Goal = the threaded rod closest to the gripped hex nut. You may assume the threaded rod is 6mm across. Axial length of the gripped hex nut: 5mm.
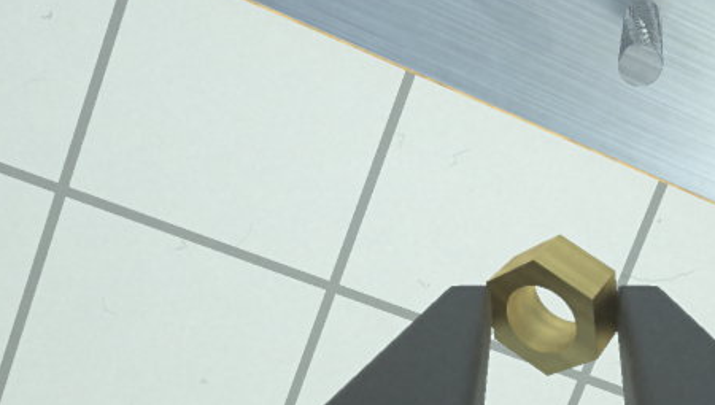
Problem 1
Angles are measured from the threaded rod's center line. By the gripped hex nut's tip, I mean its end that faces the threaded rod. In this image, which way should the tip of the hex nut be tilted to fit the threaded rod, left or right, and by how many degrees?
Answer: Left, 19 degrees
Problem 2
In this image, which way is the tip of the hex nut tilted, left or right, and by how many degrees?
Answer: Right, 19 degrees
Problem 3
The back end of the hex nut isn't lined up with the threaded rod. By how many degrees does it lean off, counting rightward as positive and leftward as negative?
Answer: -19°
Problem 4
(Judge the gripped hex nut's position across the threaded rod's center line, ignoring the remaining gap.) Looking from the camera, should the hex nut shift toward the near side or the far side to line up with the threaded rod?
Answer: Near side
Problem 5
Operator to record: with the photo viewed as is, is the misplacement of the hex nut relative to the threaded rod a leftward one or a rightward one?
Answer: Leftward
